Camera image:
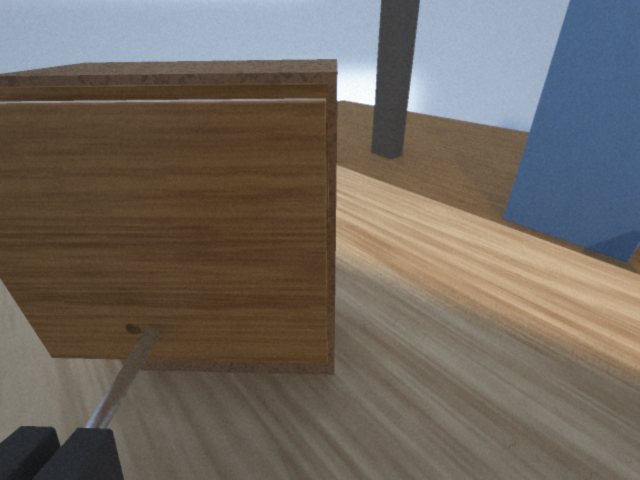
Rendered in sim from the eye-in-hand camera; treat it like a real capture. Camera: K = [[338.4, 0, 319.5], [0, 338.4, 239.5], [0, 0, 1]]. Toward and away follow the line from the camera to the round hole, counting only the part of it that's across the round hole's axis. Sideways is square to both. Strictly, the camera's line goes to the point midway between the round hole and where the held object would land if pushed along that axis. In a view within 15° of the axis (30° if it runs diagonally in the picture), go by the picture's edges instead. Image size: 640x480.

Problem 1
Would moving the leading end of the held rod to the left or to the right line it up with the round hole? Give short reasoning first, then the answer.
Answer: Tip at (154, 330), round hole at (133, 329)
Gap along the axis ≈ 0.2 mm
Pushed straight in, it lands at (154, 329)
Its miss has a component of 18.5 px to the right
Scale that way ≈ 3.33 px/mm
Offset = 18.5 / 3.33 = 5.6 mm
=> left
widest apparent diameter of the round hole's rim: 16 px
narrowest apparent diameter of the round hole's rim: 10 px
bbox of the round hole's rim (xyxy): [125, 323, 141, 334]
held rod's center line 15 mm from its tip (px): (129, 370)
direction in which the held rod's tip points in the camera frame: [0.04, -0.53, 0.85]
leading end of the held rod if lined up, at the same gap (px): (133, 329)
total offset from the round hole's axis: 6.9 mm
